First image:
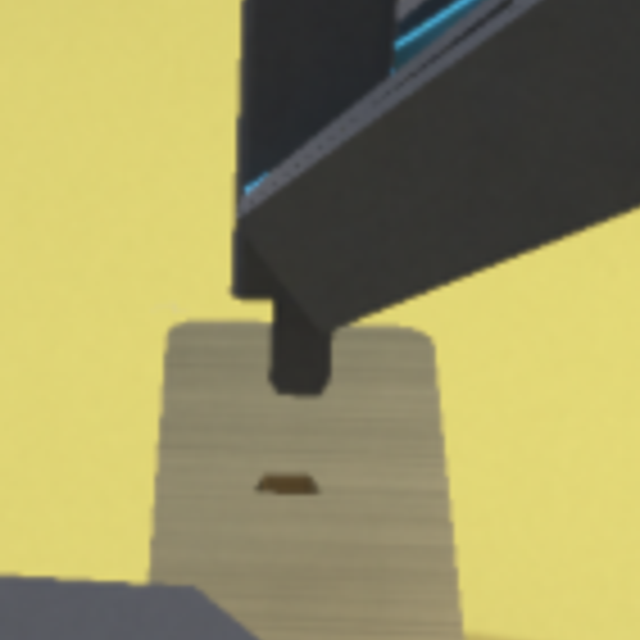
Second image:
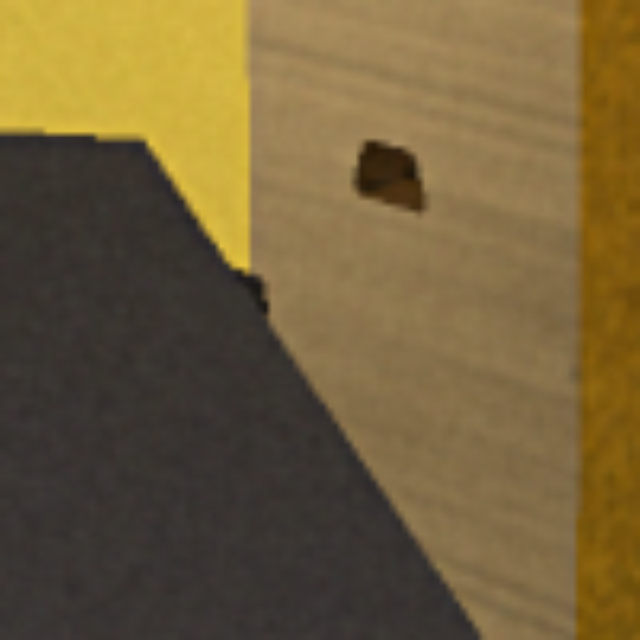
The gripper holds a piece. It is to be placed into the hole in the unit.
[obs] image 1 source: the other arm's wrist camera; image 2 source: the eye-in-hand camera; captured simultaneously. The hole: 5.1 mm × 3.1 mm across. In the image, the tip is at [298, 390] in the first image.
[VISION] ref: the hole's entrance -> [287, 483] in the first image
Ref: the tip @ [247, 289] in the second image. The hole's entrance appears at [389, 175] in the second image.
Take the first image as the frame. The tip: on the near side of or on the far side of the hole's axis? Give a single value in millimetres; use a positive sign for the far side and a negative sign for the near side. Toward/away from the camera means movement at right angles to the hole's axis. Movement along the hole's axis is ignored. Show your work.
The first image: tip at [298, 390], hole at [287, 483]
The second image: tip at [247, 289], hole at [389, 175]
Let g be the gap along the axis, d the offset away from the first image's camera, and s the offset to the right in the first image
s ≈ 0.4 mm
In the first image it looks 6.9 mm out along the axis: 0.87 g + 0.5 d = 6.9
In the second image it looks 3.4 mm across the axis (down is positive): -0.91 d + 0.42 s = 3.4
Solving: g = 10.0 mm, d = -3.6 mm
Answer: -3.6

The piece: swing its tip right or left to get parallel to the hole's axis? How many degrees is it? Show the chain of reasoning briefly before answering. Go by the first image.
Tip at [298, 390]
20 mm back along its center line: [312, 139]
If it were straight, that would be at [311, 141]
The difference has a component of 0.3 px right
At about 14.22 px/mm, that's 0.3 / 14.22 = 0.0 mm
Its rear end leans asin(0.0 / 20) = 0° that way
Answer: 0°
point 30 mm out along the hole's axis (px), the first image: [306, 122]
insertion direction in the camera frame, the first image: [0.00, 0.85, 0.52]
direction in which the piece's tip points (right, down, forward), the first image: [0.00, 0.86, 0.51]
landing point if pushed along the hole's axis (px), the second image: [394, 244]
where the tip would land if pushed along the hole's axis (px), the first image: [292, 507]
